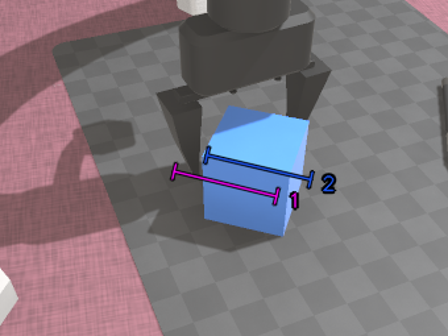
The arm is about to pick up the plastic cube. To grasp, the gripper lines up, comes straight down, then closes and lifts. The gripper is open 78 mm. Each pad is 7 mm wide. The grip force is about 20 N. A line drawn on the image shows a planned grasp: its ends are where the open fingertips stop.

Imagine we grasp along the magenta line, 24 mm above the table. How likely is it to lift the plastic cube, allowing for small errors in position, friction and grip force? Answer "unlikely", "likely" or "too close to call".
unlikely
